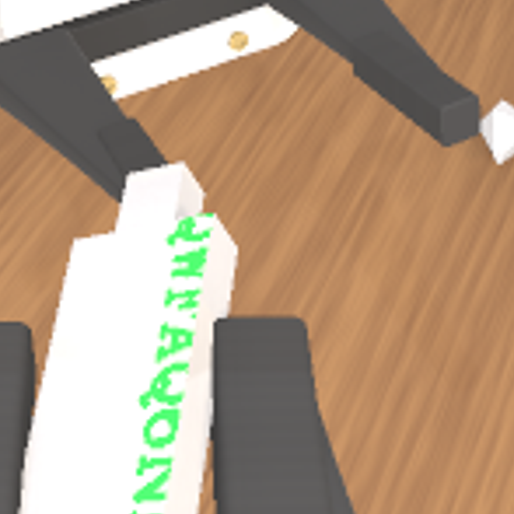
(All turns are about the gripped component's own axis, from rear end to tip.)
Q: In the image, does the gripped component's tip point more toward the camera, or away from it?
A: Away
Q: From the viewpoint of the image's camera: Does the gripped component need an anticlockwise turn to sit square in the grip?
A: No
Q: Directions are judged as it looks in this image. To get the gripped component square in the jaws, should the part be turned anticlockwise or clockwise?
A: Clockwise
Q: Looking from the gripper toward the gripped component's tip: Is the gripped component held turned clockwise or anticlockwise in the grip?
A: Anticlockwise
